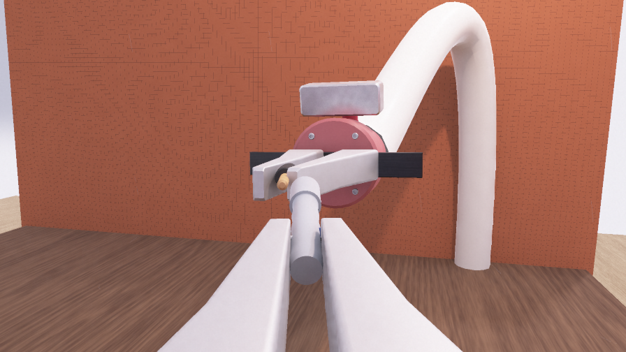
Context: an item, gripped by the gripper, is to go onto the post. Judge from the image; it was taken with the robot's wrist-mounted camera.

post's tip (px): (282, 185)
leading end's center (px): (305, 189)
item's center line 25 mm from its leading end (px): (305, 212)
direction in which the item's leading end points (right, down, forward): [-0.02, -0.31, 0.95]

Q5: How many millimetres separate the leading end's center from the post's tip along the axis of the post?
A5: Can't tell exactly when looking along the axis: about 9 to 32 mm. A look from the side would settle it.
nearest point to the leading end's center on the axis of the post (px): (280, 190)
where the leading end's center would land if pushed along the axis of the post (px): (305, 184)
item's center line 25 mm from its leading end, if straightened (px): (305, 199)

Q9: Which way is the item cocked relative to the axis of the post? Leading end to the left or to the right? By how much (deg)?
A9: 0°

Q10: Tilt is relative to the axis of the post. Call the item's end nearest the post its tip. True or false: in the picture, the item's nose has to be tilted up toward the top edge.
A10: False

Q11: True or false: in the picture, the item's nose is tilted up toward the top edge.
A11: True

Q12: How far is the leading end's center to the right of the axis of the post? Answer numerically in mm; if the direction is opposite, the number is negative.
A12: 10

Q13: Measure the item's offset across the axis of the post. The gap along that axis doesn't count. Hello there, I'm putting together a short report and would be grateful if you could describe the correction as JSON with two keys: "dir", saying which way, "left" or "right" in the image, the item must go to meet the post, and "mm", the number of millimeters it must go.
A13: {"dir": "left", "mm": 10}
